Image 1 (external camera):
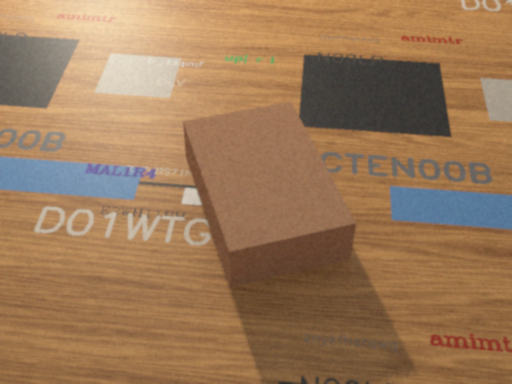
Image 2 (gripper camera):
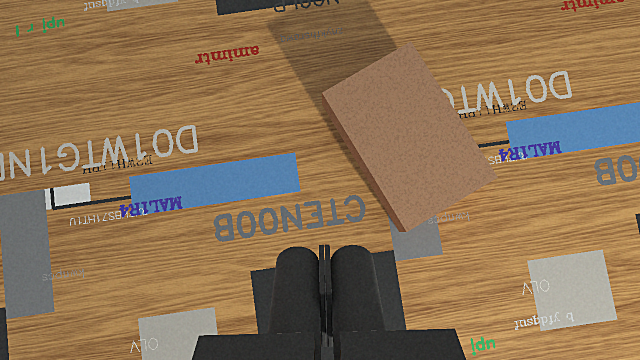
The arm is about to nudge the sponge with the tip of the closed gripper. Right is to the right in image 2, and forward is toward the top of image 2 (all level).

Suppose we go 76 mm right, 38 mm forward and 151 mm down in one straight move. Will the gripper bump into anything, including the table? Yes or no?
Yes
